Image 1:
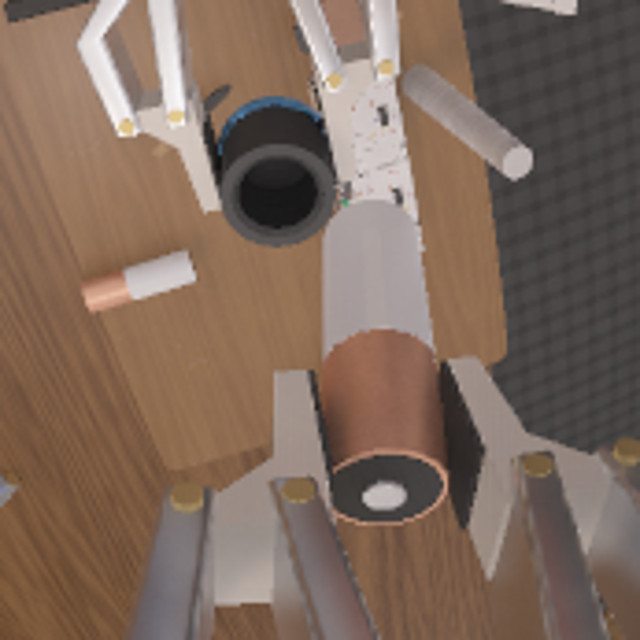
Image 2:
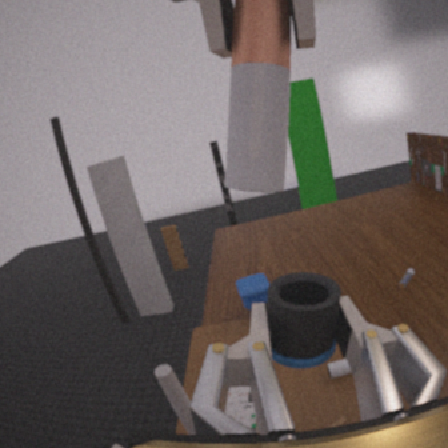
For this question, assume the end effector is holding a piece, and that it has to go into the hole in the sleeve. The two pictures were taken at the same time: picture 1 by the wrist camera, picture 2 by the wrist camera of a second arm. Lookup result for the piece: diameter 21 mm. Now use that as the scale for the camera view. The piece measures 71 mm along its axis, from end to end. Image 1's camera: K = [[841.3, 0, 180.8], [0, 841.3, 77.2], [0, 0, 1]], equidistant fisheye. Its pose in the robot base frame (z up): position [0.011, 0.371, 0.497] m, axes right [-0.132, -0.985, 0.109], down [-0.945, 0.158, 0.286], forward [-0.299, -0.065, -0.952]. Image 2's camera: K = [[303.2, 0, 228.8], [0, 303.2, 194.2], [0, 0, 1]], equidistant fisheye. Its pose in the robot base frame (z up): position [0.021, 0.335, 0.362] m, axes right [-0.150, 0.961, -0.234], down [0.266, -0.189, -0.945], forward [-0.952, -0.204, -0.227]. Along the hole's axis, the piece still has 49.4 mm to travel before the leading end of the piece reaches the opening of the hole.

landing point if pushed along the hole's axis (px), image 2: [257, 306]
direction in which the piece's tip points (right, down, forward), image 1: [0.14, -0.43, 0.89]
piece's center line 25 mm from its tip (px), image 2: [258, 117]
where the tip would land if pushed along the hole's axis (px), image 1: [346, 145]
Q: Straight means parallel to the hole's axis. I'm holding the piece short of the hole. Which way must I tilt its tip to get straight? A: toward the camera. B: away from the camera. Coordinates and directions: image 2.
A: B
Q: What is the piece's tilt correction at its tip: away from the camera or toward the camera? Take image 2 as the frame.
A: The tip needs 5° away from the camera.
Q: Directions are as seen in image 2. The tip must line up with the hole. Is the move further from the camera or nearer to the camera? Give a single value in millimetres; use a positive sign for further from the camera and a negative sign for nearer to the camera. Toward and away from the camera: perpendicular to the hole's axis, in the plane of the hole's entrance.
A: 14.4
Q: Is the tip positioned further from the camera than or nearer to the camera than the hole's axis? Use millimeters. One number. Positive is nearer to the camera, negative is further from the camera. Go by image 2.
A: 14.4
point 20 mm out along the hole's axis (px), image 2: [306, 248]
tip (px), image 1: [370, 237]
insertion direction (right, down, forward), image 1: [0.07, -0.34, 0.94]
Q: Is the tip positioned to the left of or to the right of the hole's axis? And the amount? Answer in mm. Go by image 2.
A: left, 20.1 mm
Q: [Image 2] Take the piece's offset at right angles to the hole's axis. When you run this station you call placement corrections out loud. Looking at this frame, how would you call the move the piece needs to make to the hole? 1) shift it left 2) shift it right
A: 2
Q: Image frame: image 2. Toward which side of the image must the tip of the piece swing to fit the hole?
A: Right
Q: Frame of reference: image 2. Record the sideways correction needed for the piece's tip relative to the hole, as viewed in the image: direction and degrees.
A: Right, 5°
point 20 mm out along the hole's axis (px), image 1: [280, 233]
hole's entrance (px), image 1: [278, 197]
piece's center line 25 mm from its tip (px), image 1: [376, 310]
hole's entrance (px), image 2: [304, 289]
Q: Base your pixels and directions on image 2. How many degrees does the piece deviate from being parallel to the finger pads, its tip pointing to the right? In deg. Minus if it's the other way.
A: -8
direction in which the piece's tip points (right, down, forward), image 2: [-0.05, 0.99, 0.16]
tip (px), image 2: [254, 188]
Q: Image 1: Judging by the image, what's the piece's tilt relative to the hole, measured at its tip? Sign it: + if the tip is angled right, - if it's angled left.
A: 6°
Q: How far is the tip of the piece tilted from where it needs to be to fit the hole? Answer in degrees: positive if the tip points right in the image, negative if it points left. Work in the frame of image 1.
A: +6°
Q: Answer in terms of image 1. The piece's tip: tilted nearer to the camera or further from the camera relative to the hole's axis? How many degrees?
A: nearer, 4 degrees
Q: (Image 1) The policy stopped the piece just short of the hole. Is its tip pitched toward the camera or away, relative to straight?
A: Its tip is pitched toward the camera.
